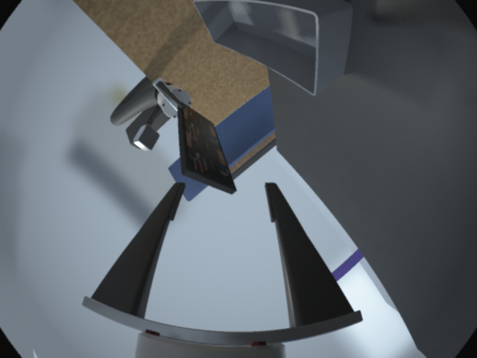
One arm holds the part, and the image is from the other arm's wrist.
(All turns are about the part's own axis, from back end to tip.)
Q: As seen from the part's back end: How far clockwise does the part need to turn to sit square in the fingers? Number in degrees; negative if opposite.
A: -15
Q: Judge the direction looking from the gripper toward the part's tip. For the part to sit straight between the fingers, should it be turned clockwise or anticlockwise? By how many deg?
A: 15° anticlockwise
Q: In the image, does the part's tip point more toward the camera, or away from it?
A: Toward
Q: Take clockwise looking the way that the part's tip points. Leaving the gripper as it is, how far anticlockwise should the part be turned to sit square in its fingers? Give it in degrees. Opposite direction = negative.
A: 15
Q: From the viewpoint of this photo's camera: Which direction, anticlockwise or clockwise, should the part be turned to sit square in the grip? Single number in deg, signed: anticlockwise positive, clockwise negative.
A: -15
